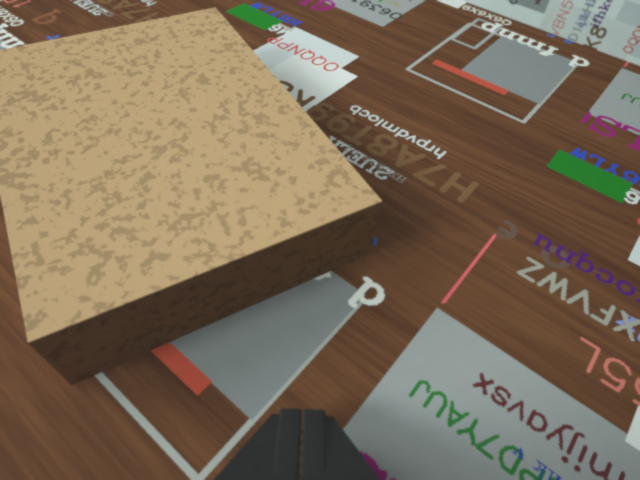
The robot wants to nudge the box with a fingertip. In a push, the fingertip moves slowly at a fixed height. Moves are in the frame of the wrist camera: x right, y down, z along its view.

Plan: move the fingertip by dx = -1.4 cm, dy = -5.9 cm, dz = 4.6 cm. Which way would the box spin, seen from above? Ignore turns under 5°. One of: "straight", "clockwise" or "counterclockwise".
counterclockwise
